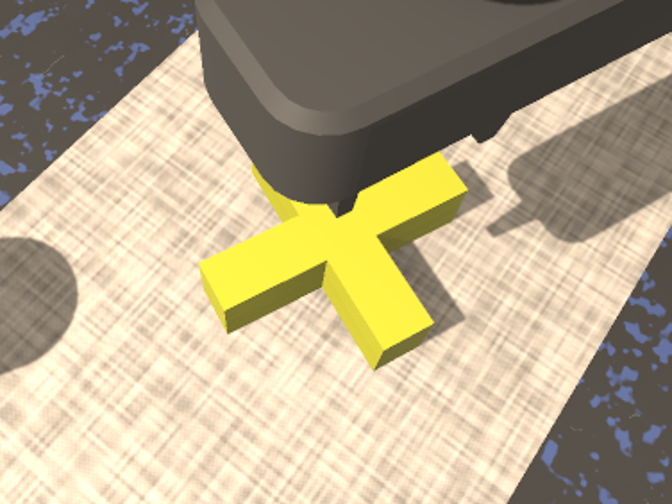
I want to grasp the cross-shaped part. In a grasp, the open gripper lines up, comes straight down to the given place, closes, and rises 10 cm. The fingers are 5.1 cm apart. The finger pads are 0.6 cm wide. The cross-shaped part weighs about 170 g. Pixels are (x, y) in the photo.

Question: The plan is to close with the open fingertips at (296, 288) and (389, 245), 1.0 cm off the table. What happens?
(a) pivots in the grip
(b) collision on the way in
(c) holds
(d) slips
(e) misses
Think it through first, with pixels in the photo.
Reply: Way in: a finger hits the cross-shaped part at (402, 216).
Answer: b
